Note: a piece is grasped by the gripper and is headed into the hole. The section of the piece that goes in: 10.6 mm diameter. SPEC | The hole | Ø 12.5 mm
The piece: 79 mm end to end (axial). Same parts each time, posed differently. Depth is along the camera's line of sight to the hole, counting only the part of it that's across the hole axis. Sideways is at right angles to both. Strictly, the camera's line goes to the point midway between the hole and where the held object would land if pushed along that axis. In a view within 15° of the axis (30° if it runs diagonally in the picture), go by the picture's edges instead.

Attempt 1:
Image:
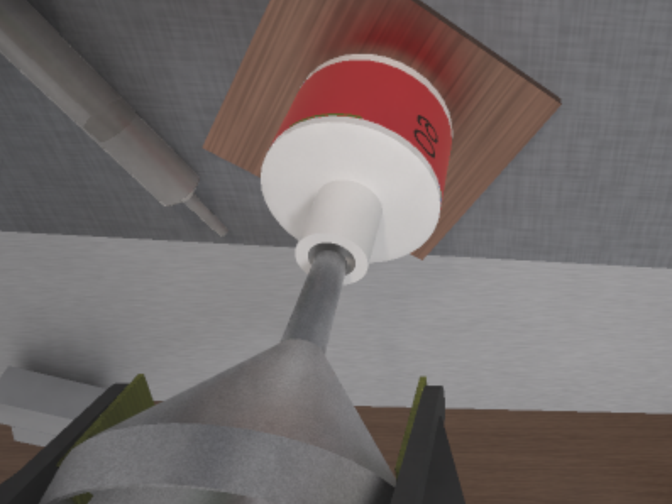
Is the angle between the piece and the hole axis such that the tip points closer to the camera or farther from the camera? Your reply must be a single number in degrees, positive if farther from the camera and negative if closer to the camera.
0

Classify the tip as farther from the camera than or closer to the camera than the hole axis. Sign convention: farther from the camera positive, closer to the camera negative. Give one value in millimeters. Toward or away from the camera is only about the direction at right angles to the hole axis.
0

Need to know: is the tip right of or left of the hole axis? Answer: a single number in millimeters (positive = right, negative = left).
0

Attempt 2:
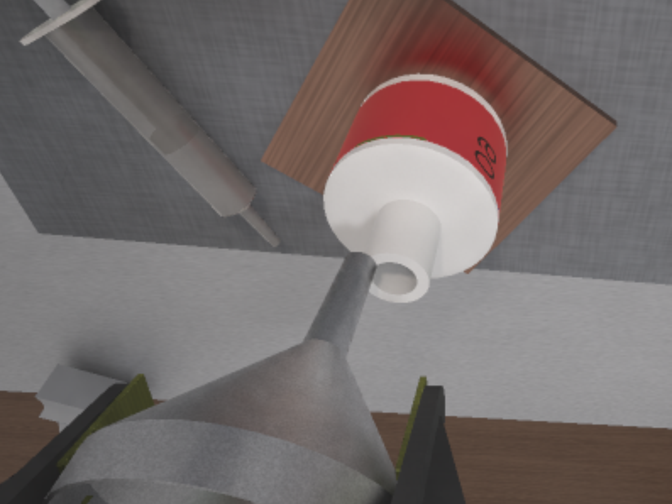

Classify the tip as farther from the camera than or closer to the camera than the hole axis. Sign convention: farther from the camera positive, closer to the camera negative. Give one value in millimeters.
-3

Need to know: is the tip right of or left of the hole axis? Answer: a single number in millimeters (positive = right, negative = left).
-9

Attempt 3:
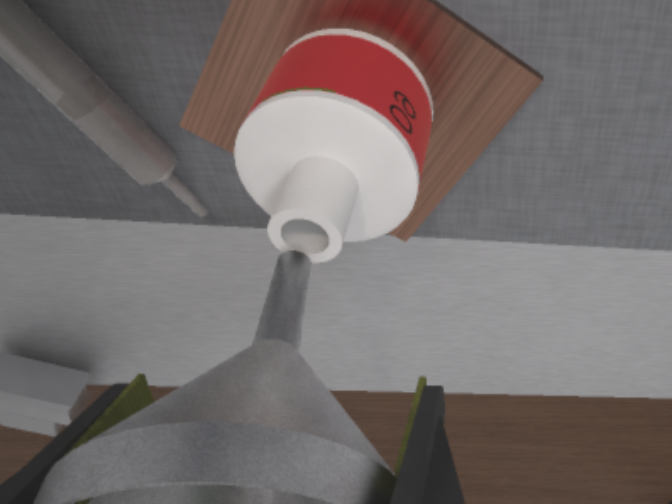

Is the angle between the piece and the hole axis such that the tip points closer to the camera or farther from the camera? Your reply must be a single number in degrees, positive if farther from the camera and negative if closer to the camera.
4

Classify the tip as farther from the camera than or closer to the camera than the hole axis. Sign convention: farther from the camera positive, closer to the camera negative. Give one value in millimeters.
7

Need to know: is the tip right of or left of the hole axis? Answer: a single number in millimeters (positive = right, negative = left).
0

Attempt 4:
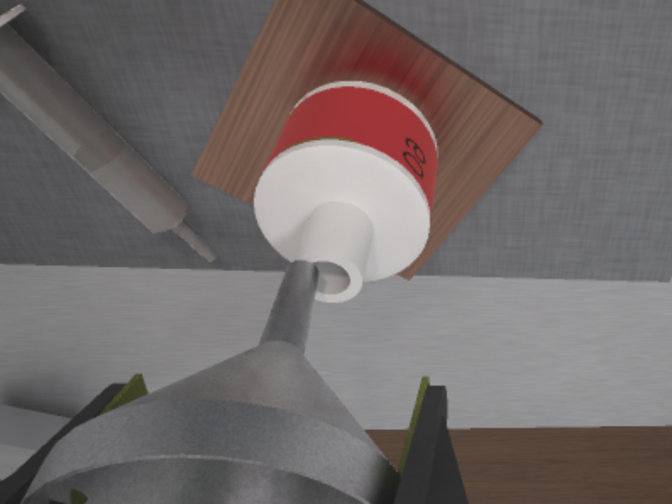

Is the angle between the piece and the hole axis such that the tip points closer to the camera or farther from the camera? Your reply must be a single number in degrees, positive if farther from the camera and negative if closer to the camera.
3

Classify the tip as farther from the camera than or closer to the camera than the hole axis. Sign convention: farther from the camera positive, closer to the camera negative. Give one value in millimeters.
-1

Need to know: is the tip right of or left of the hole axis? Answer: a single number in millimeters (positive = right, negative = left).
-6

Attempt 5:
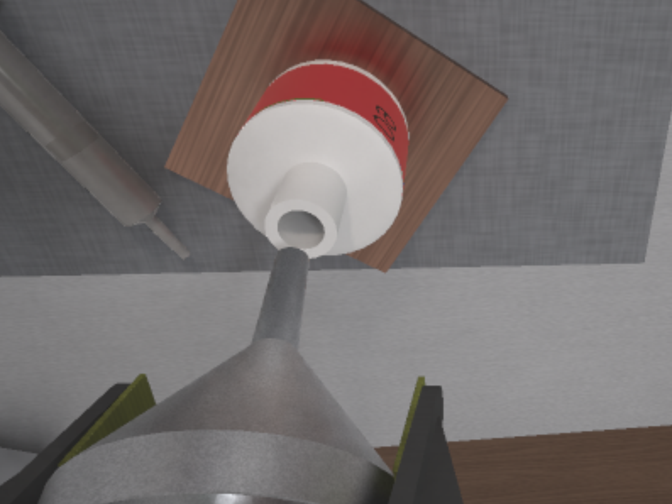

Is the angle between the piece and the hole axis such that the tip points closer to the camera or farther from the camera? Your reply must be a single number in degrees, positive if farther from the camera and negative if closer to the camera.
-10

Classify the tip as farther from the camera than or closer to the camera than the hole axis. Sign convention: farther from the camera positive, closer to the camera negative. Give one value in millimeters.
2

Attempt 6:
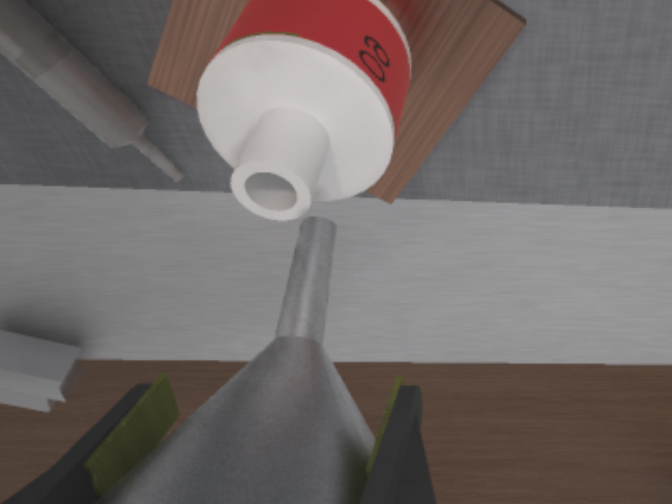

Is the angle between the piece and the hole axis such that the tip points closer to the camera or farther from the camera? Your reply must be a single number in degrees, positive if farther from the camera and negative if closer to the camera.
-16

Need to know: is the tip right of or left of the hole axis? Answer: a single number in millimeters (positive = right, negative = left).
13

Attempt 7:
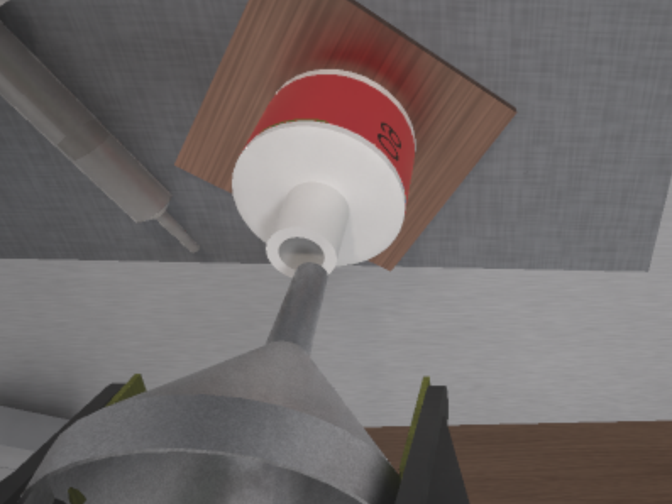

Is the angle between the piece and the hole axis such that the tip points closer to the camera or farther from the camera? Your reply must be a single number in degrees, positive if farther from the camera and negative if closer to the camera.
2

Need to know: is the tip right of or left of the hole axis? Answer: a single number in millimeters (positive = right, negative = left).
4

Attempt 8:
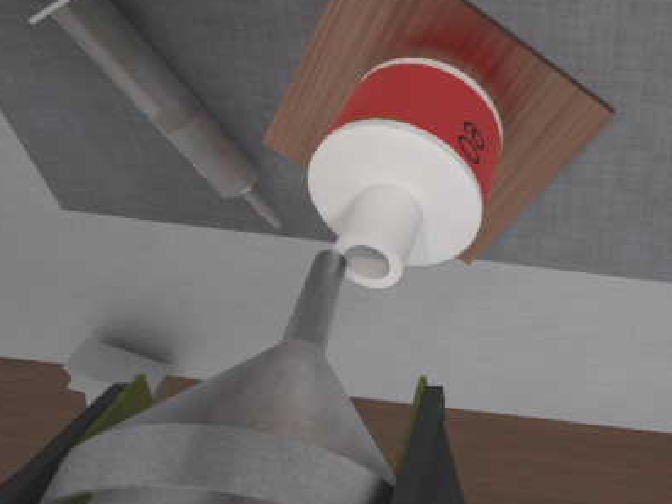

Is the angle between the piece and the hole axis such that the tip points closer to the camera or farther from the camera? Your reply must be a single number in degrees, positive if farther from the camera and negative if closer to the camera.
3

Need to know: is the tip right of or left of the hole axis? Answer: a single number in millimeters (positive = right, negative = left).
-8
